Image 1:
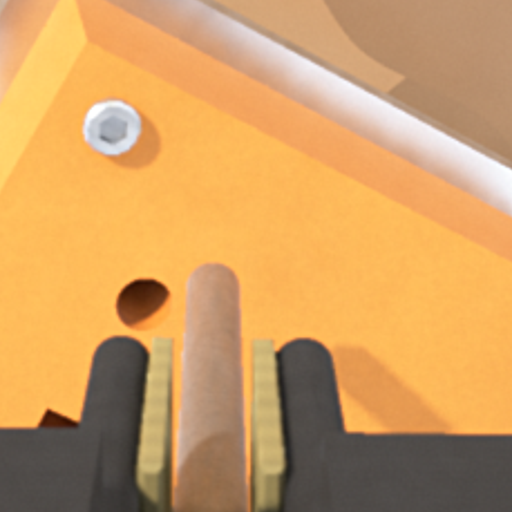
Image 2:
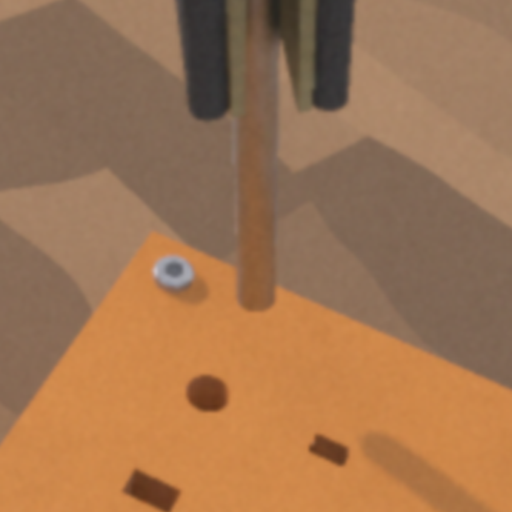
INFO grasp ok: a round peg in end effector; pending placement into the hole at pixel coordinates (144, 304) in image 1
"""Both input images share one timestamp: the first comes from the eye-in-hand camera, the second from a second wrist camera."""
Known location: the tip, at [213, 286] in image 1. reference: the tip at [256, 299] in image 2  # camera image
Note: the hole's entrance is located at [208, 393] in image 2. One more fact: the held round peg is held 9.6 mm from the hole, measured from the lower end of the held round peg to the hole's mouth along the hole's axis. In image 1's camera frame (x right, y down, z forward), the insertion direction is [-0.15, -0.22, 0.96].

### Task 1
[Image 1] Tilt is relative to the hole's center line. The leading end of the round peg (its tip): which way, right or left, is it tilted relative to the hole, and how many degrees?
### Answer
Right, 8°
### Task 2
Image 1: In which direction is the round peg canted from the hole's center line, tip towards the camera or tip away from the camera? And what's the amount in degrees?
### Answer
away, 6°
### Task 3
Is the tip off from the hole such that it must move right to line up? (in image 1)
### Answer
no
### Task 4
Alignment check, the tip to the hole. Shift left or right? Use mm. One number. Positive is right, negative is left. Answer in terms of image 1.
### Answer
-6.0
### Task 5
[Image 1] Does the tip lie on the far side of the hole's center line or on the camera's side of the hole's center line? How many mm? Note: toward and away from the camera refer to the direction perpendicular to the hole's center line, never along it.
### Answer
camera's side, 4.4 mm
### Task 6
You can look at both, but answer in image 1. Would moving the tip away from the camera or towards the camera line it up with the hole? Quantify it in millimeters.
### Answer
away, 4.4 mm
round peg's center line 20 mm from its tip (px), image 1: [212, 400]
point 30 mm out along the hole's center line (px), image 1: [195, 500]
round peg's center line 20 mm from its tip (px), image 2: [255, 165]
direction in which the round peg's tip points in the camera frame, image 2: [0.01, 0.71, 0.70]
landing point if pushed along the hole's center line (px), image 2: [242, 350]
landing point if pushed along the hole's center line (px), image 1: [195, 239]
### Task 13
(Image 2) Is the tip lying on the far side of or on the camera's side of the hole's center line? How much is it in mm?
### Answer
far side, 7.0 mm
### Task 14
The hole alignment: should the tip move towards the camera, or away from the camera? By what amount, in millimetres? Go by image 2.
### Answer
towards, 7.0 mm
